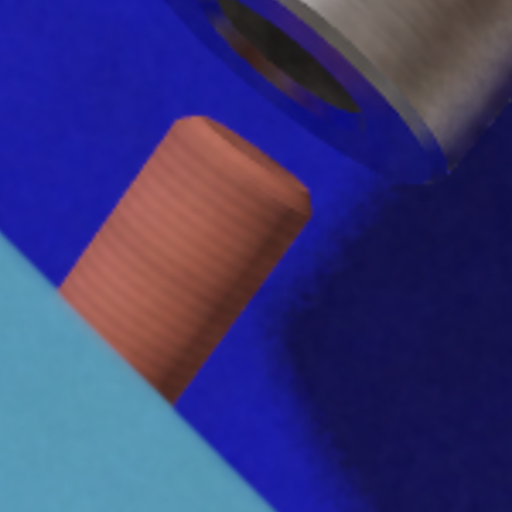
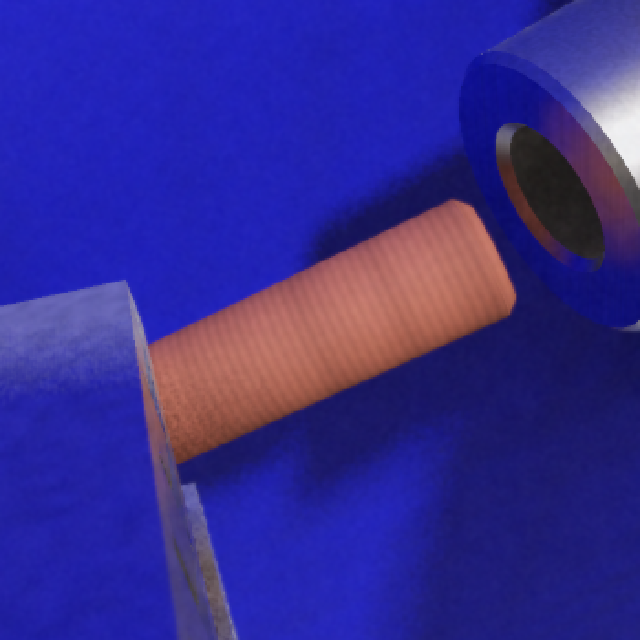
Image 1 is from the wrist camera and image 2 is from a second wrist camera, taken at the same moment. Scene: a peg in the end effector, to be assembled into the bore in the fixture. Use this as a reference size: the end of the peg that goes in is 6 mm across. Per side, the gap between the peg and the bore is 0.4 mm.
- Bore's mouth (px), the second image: (547, 198)
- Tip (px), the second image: (492, 251)
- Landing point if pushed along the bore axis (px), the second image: (548, 219)
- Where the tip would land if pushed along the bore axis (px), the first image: (308, 88)
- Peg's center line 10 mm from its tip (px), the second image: (293, 344)
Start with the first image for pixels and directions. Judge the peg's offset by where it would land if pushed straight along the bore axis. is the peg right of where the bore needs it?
yes
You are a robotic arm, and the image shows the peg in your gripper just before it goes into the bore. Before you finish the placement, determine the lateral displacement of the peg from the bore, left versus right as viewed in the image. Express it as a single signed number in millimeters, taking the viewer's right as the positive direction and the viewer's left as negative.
+1.4 mm
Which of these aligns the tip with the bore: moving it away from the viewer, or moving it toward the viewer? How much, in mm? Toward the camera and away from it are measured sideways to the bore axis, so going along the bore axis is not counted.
Toward, 0.5 mm
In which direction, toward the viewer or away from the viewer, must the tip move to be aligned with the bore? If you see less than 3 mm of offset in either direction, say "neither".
neither
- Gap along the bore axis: 3.0 mm
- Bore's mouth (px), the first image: (280, 61)
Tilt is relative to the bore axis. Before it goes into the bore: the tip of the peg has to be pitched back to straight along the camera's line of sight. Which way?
Away from the lens
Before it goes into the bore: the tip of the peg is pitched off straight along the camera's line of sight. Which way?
Toward the lens
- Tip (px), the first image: (254, 153)
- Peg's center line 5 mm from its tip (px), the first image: (173, 267)
